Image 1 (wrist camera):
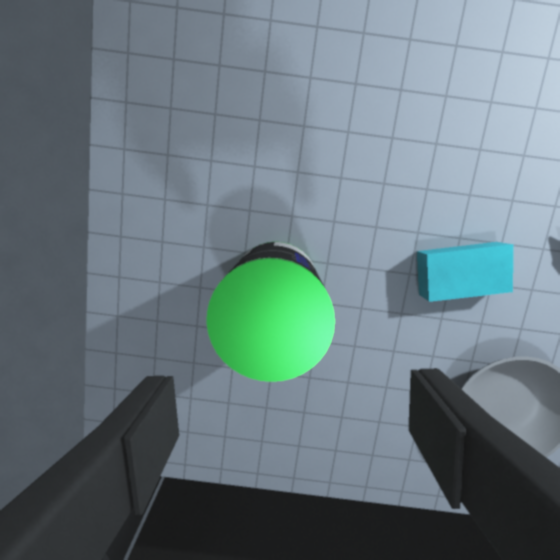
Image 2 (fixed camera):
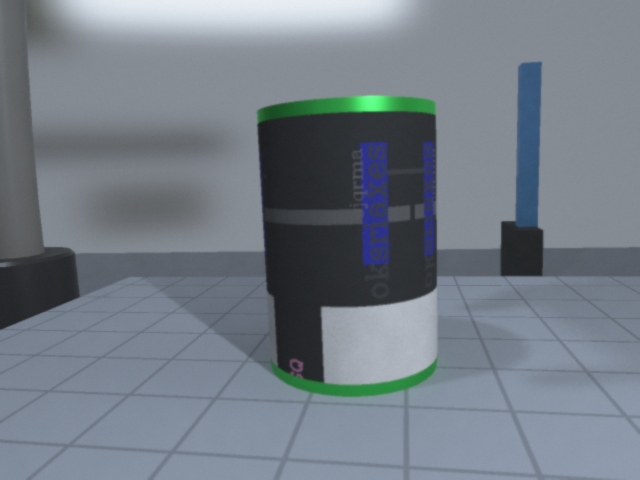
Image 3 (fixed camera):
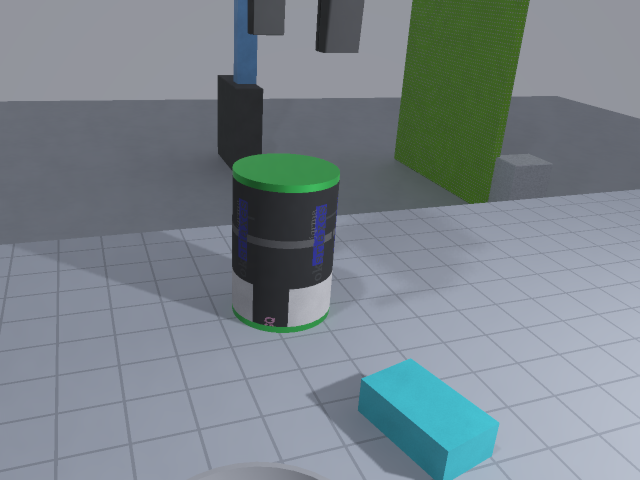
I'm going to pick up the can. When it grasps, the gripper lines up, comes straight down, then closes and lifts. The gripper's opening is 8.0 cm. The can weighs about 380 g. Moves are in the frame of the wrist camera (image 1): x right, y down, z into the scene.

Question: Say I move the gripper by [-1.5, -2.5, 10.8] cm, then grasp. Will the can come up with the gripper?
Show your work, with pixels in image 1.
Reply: Open fingertips: [201, 308] and [324, 304]
Their height above the table: 8.4 cm
Way in: a finger hits the can at [332, 305].
Answer: No.
